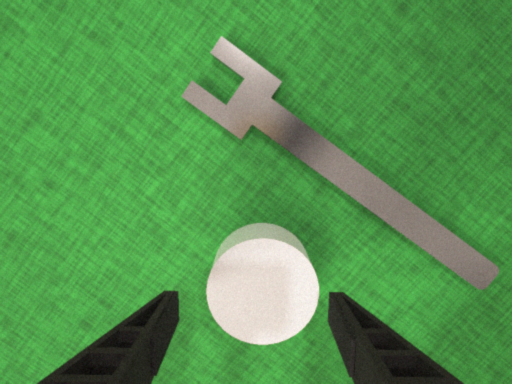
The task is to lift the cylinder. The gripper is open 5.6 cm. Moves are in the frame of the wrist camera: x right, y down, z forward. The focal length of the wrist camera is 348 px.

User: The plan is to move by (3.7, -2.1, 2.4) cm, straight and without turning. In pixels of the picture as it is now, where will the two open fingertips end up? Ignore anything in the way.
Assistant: (275, 240) and (401, 241)

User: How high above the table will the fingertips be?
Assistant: 2.1 cm

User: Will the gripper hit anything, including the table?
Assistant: Yes

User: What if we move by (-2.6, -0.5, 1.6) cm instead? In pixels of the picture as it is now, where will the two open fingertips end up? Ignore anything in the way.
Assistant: (126, 282) and (258, 283)

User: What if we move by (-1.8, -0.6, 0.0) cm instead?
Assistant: (131, 288) and (281, 289)

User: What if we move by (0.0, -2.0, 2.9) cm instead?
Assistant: (193, 240) and (315, 241)

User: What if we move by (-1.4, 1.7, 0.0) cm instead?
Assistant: (141, 349) and (291, 350)

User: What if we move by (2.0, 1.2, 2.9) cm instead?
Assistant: (236, 309) and (358, 310)

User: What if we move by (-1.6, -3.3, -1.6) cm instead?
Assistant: (118, 220) and (288, 221)

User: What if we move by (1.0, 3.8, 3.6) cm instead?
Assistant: (217, 359) and (333, 360)

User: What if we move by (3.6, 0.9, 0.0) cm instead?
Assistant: (276, 329) and (424, 330)
